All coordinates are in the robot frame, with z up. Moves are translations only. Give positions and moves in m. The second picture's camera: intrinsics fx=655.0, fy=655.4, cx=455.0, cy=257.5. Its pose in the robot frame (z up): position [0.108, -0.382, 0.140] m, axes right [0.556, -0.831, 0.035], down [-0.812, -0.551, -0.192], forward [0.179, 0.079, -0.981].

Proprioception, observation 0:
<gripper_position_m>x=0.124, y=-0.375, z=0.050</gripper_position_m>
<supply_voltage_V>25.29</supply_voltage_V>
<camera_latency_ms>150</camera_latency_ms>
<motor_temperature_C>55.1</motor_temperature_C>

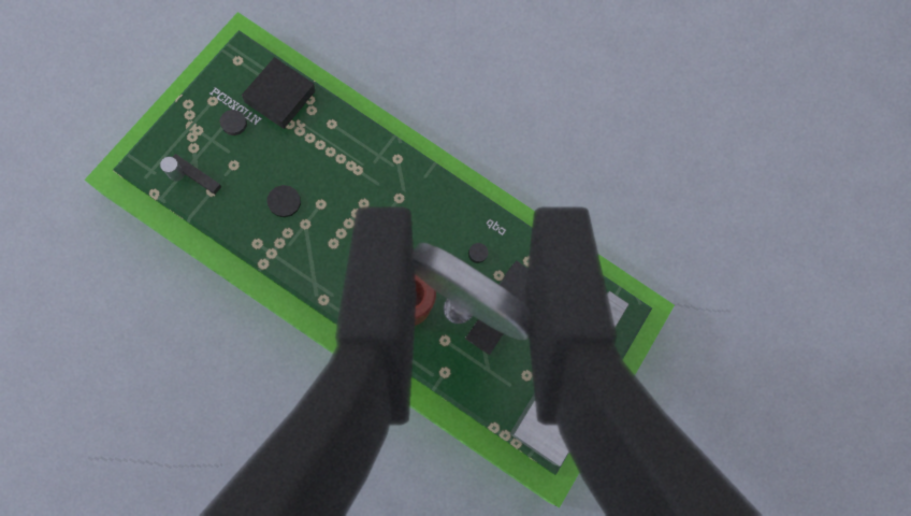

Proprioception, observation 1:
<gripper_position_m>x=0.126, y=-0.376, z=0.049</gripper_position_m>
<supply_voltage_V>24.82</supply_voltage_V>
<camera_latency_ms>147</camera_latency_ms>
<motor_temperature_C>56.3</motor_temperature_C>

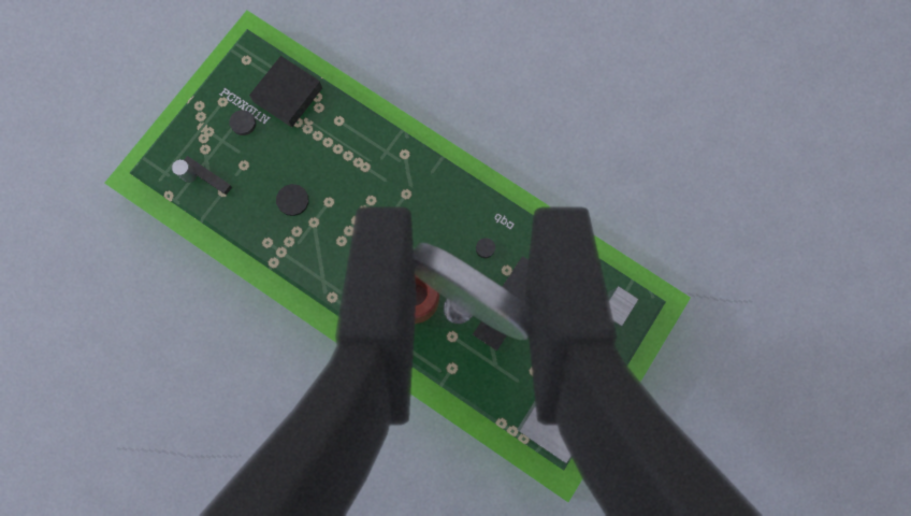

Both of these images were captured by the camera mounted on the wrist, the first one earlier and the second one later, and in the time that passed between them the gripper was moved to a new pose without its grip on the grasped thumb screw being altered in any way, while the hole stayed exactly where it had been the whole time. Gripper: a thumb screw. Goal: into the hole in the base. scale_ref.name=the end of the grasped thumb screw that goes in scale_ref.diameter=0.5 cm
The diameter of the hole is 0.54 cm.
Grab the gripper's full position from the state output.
x=0.126, y=-0.376, z=0.049
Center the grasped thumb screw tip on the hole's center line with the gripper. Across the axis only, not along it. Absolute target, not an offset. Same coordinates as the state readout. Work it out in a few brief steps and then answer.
Now at x=0.126, y=-0.376, z=0.049
Move by x=-0.001, y=0.009, z=0.000
x: 0.126 - 0.001 = 0.125
y: -0.376 + 0.009 = -0.367
z: 0.049 + 0.000 = 0.049
So: x=0.125, y=-0.367, z=0.049
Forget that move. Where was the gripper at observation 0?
x=0.124, y=-0.375, z=0.050
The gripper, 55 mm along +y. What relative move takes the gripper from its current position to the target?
x=0.000, y=0.055, z=0.000
